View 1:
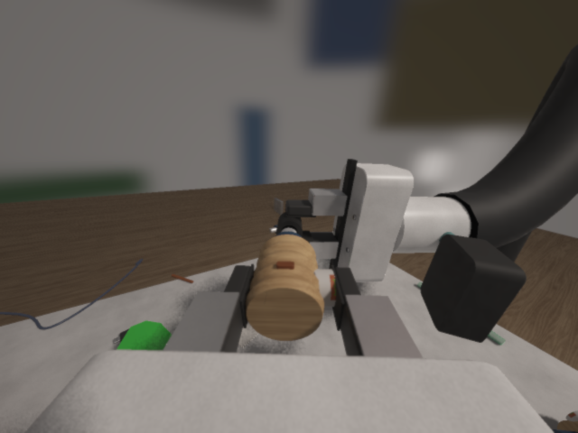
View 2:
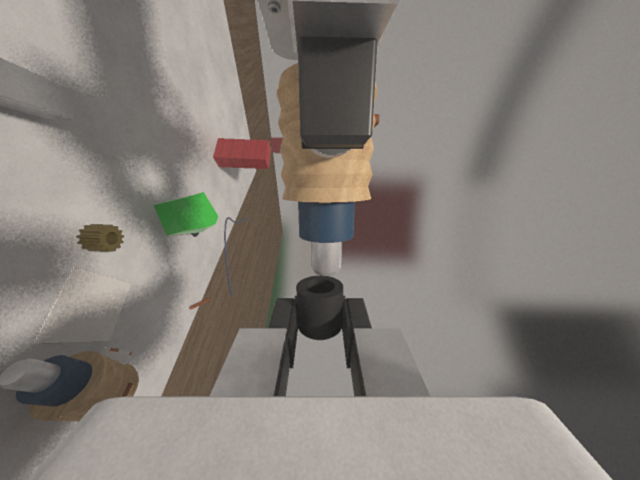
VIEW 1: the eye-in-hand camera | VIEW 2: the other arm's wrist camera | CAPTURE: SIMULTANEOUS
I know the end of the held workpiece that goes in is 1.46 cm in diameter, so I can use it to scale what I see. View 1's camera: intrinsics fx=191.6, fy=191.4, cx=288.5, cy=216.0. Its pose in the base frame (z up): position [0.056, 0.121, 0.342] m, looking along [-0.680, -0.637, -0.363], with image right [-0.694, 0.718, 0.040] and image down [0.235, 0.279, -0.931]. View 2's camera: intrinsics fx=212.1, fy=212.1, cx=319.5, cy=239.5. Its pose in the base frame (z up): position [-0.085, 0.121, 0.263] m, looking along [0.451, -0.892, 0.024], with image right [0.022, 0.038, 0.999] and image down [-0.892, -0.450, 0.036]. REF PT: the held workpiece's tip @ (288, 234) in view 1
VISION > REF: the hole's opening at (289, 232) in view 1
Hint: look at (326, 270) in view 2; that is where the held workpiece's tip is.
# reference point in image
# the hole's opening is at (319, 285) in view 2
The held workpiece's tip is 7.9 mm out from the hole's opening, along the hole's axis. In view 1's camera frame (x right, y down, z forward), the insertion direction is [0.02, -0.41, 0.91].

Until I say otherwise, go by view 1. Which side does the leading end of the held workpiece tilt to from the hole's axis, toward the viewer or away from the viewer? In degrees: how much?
0°
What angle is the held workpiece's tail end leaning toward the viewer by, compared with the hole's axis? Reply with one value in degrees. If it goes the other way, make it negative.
0
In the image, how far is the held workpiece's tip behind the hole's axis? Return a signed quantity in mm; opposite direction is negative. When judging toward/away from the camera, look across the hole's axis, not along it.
-3
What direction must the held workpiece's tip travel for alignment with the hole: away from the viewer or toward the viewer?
away
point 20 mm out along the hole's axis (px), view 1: (288, 245)
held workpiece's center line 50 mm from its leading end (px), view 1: (286, 274)
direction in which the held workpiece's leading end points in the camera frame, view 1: [0.02, -0.41, 0.91]
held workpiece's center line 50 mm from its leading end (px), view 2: (326, 163)
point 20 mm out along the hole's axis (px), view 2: (319, 247)
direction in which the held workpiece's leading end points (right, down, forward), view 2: [0.01, 0.96, 0.27]
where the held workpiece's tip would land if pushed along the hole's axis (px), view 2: (326, 285)
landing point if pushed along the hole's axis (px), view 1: (289, 229)
